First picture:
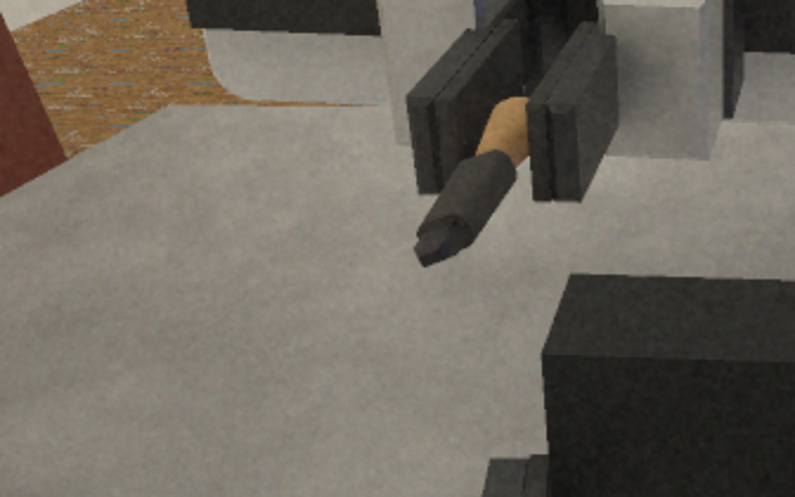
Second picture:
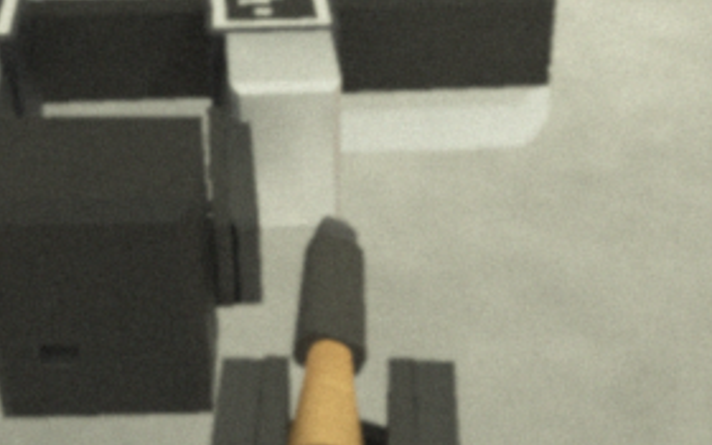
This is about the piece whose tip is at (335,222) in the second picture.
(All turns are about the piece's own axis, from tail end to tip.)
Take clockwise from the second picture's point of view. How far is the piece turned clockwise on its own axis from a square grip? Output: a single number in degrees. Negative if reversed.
23
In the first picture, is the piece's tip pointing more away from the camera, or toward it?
toward
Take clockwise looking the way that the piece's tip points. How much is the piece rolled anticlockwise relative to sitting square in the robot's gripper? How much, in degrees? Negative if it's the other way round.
-23
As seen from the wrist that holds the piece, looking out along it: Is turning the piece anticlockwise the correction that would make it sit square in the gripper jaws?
yes
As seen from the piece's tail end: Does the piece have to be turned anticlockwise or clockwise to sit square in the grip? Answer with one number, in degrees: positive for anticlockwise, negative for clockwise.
23
